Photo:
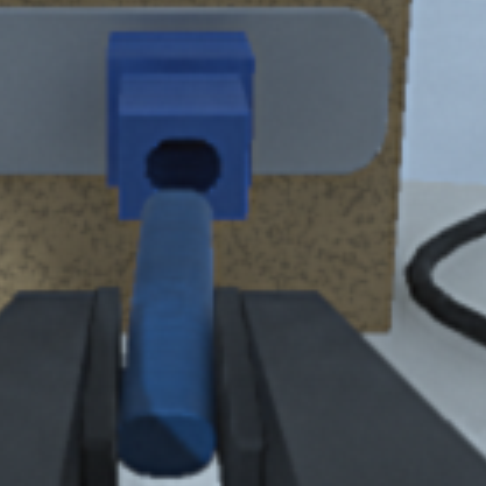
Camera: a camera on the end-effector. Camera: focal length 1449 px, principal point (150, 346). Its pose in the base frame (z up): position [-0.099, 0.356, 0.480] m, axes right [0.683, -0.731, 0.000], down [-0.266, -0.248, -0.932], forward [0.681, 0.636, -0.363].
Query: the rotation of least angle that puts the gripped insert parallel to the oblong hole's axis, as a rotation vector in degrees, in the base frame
[-1, 1, 2]
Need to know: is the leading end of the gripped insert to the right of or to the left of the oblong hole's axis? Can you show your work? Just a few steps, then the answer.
Tip at (176, 213), oblong hole at (183, 167)
Gap along the axis ≈ 6.4 mm
Pushed straight in, it lands at (175, 198)
Its miss has a component of 7.5 px left
Scale that way ≈ 8.8 px/mm
Offset = 7.5 / 8.8 = 0.9 mm
=> Left
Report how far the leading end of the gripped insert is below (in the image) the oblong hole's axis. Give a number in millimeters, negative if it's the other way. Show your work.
Tip at (176, 213), oblong hole at (183, 167)
Gap along the axis ≈ 6.4 mm
Pushed straight in, it lands at (175, 198)
Its miss has a component of 30.8 px toward the bottom of the picture
Scale that way ≈ 8.56 px/mm
Offset = 30.8 / 8.56 = 3.6 mm
=> 3.6
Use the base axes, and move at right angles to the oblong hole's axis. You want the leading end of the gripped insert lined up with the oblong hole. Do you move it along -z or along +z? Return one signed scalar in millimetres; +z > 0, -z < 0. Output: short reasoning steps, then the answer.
Move right ≈ 0.8 mm, along [0.68, -0.73, 0.00]
Move toward the bottom of the picture ≈ -3.6 mm, along [0.00, 0.00, -1.00]
z: 0.8 × 0.0 + -3.6 × -1.0 = 3.6 mm
=> 3.6
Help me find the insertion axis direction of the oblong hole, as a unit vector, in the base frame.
[0.73, 0.68, 0.00]
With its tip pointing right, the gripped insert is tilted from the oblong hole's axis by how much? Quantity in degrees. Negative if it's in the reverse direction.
2
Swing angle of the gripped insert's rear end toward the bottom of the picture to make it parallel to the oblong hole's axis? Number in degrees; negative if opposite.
-1
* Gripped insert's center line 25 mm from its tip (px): (173, 293)
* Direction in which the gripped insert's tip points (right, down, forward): [0.03, -0.38, 0.92]
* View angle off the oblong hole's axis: 14°
